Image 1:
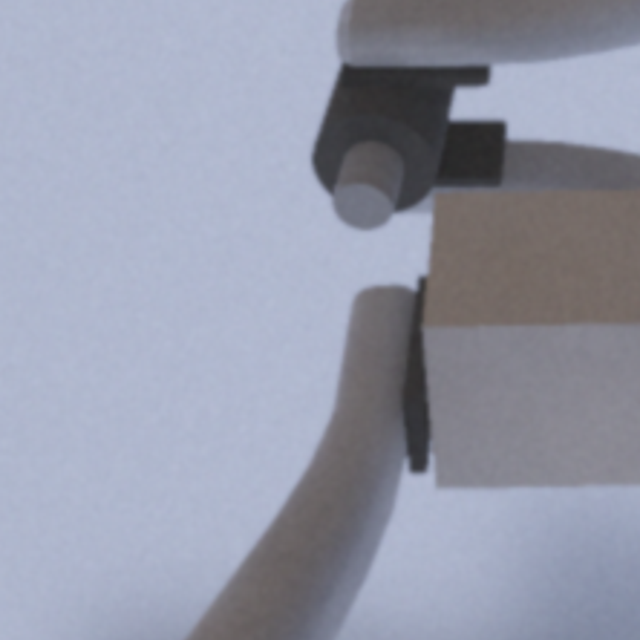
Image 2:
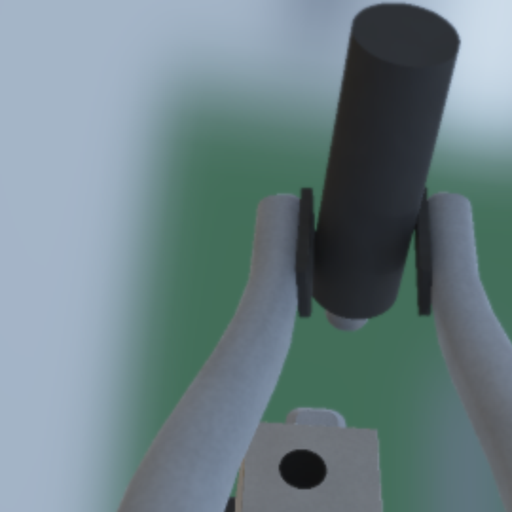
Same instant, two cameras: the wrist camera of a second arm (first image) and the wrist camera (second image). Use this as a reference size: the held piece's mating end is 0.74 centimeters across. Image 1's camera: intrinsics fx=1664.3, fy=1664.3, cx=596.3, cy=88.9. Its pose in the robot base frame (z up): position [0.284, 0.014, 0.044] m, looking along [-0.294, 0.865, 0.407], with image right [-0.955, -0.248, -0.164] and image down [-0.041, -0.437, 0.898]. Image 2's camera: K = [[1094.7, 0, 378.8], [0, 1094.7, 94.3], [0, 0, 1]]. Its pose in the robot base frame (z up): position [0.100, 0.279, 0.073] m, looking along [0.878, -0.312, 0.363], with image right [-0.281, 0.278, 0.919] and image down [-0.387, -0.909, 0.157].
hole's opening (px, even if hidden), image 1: (525, 260)
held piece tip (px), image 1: (362, 207)
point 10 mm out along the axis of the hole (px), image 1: (526, 202)
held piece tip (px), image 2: (346, 315)
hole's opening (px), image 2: (302, 468)
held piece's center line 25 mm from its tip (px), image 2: (368, 210)
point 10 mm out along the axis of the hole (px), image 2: (310, 428)
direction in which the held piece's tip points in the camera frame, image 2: [-0.16, 0.78, 0.61]
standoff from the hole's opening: 16 mm
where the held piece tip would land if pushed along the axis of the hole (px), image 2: (333, 380)
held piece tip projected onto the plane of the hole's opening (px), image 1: (349, 300)

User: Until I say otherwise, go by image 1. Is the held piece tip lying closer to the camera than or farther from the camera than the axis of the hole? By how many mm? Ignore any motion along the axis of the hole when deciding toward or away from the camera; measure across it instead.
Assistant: 8 mm farther

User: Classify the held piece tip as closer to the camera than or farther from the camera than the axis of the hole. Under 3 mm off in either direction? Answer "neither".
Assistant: farther

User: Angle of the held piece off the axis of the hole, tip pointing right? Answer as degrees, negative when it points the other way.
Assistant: -5

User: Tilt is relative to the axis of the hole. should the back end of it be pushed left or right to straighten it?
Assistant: left

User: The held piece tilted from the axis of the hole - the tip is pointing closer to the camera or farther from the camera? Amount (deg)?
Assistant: 1° farther

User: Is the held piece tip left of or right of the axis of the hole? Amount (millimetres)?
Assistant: 19 mm left

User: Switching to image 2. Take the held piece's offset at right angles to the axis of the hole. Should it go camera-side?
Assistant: Yes.
